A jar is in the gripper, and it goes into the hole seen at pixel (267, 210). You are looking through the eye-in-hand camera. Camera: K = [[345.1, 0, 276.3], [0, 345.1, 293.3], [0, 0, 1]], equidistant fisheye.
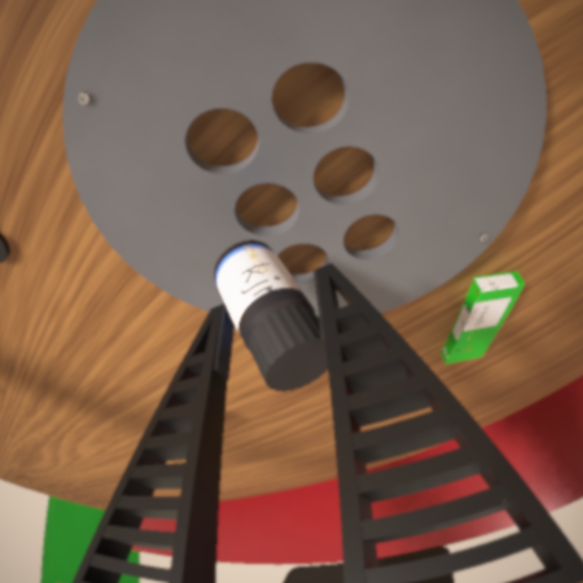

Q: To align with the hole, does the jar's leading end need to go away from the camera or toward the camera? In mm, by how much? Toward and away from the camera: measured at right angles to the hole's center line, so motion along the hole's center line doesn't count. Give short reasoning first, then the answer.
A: Leading end at (243, 264), hole at (267, 210)
Gap along the axis ≈ 14.8 mm
Pushed straight in, it lands at (244, 237)
Its miss has a component of 26.3 px away from the camera
Scale that way ≈ 2.19 px/mm
Offset = 26.3 / 2.19 = 12.0 mm
So: toward, 12.0 mm

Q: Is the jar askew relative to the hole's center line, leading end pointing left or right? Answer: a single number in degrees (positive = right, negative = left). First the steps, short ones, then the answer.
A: Leading end at (243, 264)
30 mm back along its center line: (278, 324)
If it were straight, that would be at (242, 336)
The difference has a component of 36.1 px right
At about 3.51 px/mm, that's 36.1 / 3.51 = 10.3 mm
Its rear end leans asin(10.3 / 30) = 20° that way, so its leading end points left
So: -20

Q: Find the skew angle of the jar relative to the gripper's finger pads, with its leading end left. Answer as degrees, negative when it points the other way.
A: +20

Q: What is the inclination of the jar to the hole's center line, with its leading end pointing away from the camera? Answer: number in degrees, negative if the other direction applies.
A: +6
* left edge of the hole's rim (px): (234, 211)
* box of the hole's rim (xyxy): [234, 183, 299, 236]
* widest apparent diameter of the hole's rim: 65 px
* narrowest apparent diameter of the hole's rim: 53 px
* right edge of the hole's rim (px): (299, 210)
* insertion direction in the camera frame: [-0.05, -0.74, 0.67]
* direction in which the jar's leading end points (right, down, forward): [-0.39, -0.62, 0.68]
